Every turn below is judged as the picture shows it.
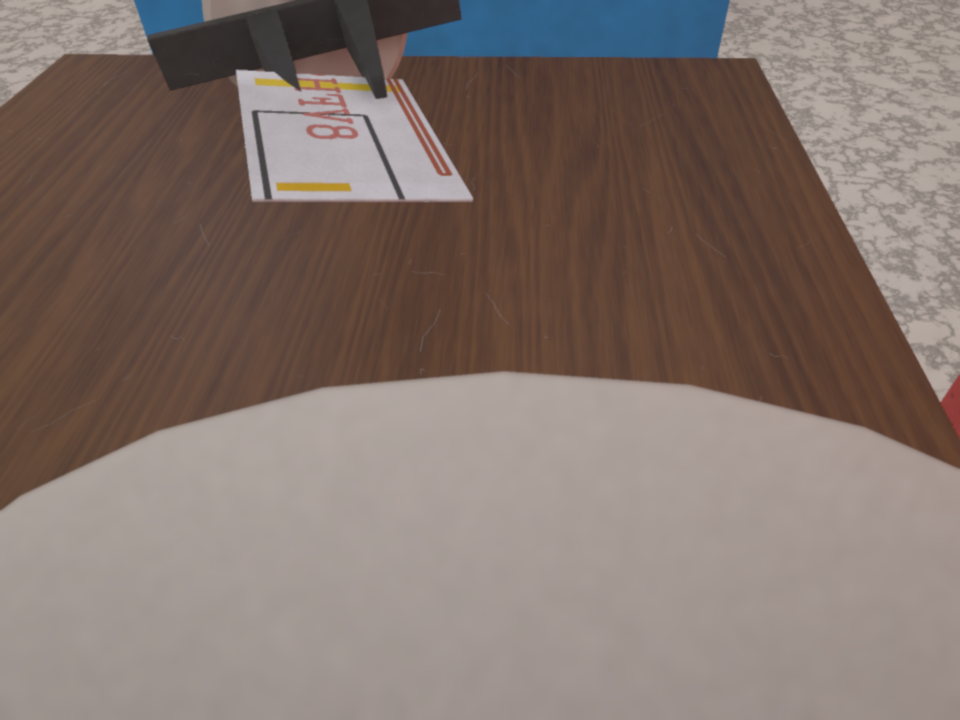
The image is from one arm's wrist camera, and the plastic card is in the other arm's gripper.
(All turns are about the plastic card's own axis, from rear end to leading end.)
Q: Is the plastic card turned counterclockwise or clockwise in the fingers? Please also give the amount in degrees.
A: clockwise, 17 degrees
